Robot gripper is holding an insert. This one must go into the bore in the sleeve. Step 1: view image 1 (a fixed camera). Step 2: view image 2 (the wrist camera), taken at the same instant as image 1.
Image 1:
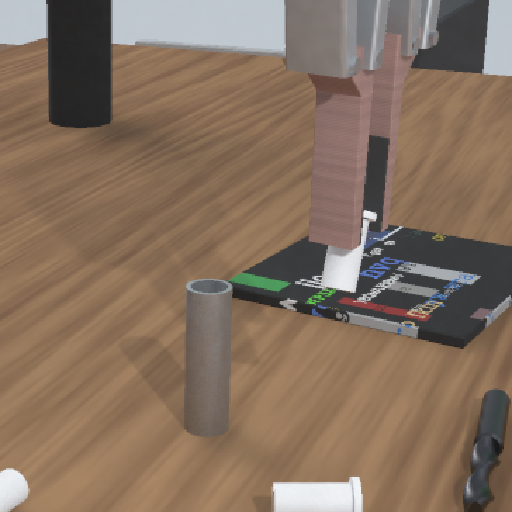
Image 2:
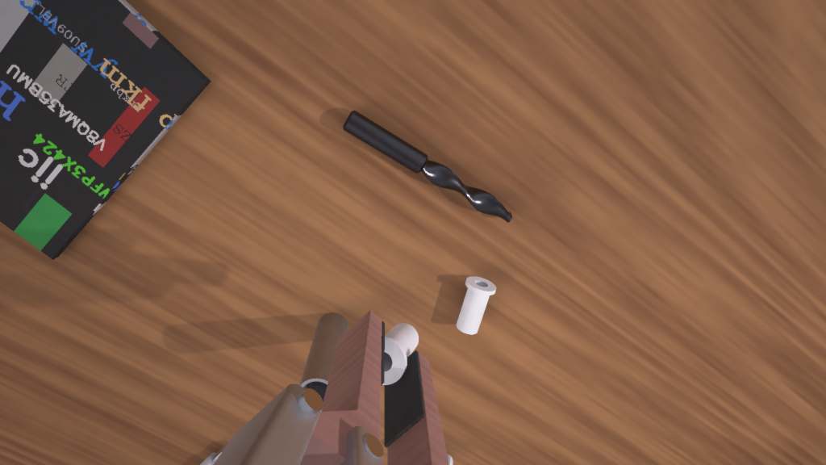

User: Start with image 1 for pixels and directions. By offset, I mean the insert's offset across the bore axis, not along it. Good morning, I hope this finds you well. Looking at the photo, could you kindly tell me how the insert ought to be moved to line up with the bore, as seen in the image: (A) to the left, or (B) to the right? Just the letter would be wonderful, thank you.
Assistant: A
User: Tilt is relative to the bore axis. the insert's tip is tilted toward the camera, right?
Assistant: yes
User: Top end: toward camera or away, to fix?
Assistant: toward
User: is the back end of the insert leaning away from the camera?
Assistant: yes
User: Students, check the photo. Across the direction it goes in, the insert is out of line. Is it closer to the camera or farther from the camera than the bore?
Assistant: Closer
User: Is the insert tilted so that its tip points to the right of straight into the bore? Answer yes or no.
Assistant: no
